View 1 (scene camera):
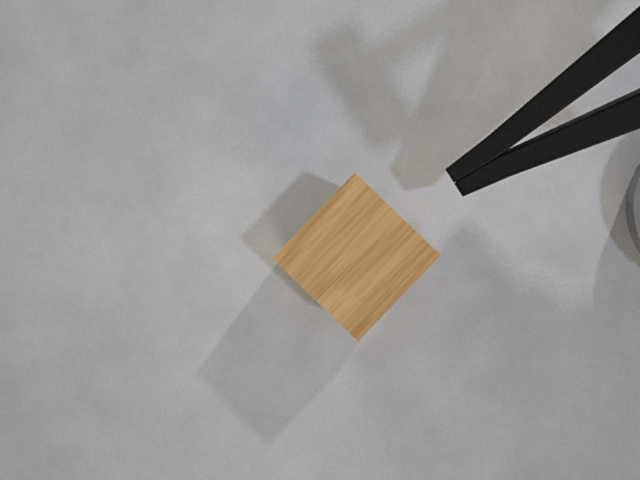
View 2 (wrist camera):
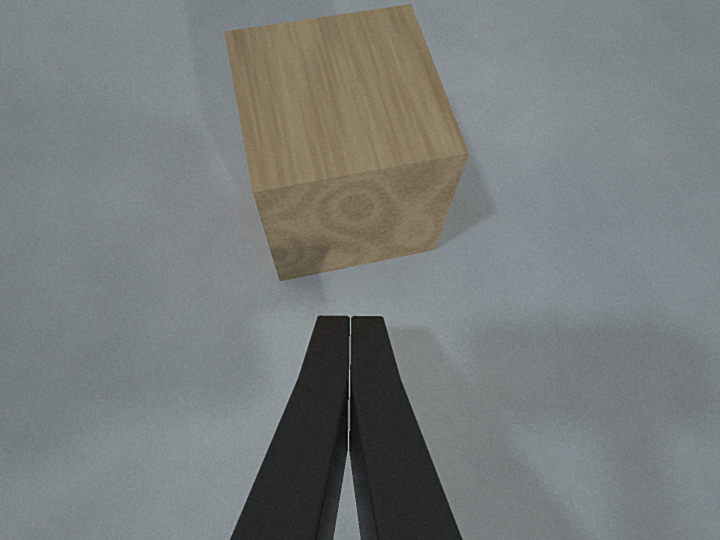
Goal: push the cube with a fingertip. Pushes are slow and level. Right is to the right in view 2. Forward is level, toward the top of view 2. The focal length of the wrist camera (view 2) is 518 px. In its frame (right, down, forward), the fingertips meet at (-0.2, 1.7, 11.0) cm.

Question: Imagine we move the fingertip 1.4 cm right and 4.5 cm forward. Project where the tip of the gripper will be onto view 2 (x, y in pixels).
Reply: (407, 174)

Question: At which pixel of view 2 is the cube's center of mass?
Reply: (340, 152)

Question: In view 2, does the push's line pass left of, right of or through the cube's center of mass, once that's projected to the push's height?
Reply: Right of it

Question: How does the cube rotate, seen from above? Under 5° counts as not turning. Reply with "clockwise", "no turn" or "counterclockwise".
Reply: counterclockwise

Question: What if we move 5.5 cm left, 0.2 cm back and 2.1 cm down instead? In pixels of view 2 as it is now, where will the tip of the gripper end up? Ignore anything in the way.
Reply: (125, 380)

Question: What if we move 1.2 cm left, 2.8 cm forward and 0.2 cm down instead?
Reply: (301, 240)

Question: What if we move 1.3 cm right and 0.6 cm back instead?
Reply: (412, 379)

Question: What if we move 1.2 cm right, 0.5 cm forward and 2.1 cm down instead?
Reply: (395, 357)
